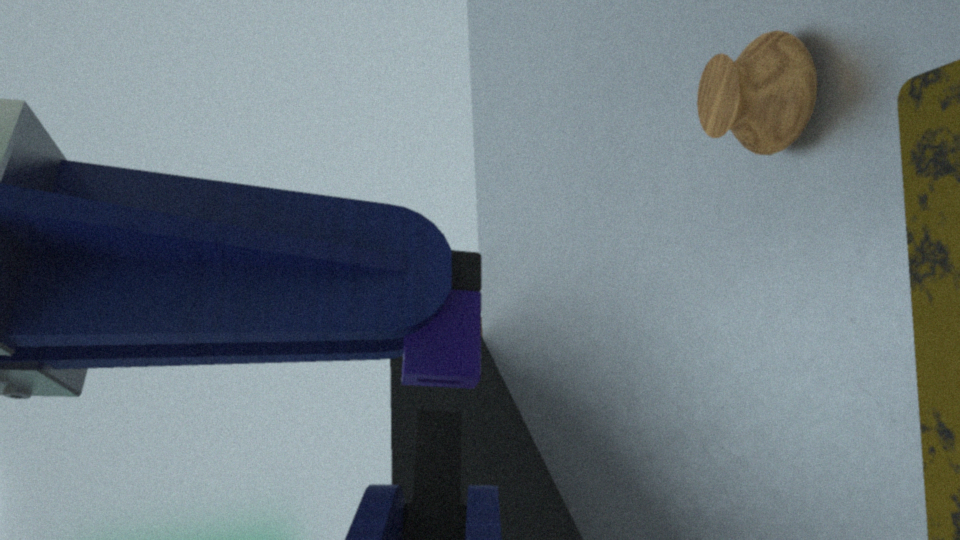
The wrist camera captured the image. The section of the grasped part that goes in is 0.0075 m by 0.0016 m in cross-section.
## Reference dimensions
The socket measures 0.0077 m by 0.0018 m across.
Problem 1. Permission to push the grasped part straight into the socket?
Yes. It's lined up and straight, so push it straight in.
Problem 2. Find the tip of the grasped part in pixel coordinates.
(439, 411)
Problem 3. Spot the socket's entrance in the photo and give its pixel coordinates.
(440, 381)
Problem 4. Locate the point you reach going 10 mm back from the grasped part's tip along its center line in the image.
(437, 474)
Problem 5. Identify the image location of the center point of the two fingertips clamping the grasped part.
(437, 525)
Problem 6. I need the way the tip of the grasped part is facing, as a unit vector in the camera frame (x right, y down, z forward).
[0.00, -0.90, 0.43]
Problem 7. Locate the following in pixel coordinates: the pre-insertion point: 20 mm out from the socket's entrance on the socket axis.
(435, 506)
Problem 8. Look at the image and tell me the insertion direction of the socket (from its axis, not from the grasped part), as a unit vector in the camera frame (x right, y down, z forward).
[0.01, -0.90, 0.44]
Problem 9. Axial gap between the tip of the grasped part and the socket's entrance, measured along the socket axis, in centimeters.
0.52 cm
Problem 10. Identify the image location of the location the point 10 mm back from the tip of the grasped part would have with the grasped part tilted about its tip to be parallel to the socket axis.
(436, 474)
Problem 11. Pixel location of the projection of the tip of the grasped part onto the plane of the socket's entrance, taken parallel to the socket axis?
(440, 381)
